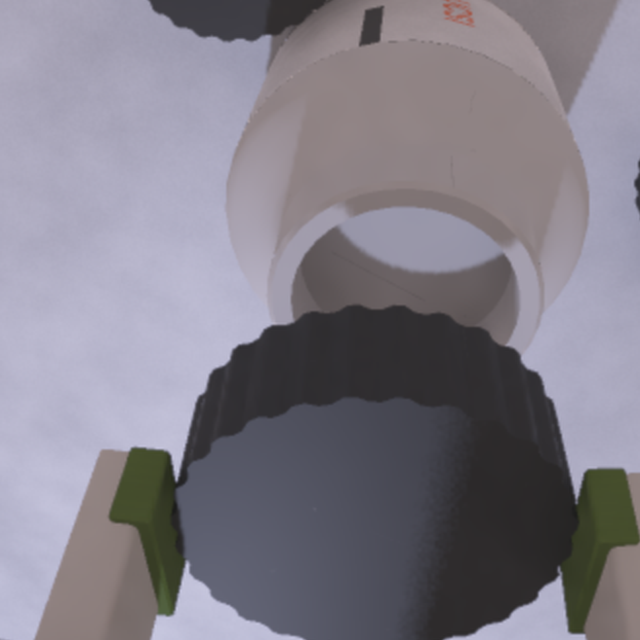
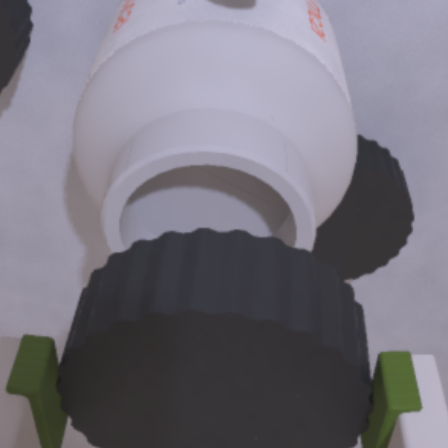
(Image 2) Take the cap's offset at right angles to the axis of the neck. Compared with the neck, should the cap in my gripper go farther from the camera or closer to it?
It should go farther from the camera.
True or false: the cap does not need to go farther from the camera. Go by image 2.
False
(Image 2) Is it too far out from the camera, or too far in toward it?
Too far in toward the camera, 4 mm.
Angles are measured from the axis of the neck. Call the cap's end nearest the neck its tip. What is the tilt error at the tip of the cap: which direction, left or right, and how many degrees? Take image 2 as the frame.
Right, 2°
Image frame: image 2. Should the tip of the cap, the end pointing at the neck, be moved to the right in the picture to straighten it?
No
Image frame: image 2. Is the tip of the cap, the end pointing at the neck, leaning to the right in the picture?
Yes
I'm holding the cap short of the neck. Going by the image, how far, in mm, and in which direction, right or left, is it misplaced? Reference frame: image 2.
4 mm, right
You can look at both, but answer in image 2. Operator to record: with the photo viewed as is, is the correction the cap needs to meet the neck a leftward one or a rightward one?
Leftward
